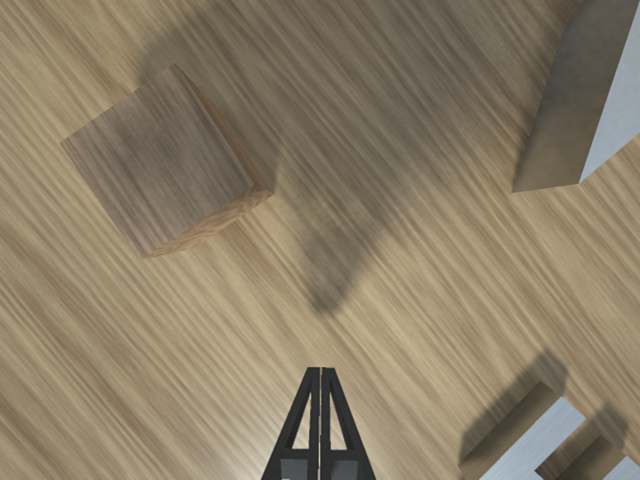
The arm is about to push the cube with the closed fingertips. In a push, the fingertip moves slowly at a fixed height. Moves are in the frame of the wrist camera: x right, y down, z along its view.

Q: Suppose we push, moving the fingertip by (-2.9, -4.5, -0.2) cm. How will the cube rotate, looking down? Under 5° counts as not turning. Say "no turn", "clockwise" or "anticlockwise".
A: no turn

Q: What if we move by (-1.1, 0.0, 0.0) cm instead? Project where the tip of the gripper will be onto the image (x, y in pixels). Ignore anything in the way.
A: (281, 372)
